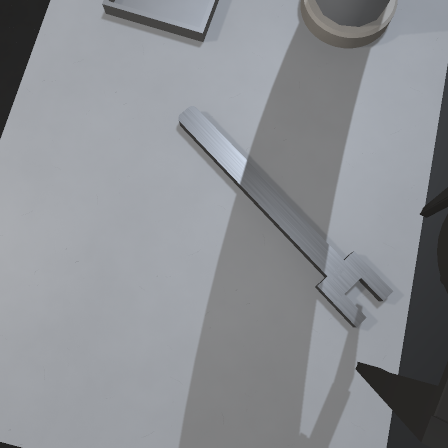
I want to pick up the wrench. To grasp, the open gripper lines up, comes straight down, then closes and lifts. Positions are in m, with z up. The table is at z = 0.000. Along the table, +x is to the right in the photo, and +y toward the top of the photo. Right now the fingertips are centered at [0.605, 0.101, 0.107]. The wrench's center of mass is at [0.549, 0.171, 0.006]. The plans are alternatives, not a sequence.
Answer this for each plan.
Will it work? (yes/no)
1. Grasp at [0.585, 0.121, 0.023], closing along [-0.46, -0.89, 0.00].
no
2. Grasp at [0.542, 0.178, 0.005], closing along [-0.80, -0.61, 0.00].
yes
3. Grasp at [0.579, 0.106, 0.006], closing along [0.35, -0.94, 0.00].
no
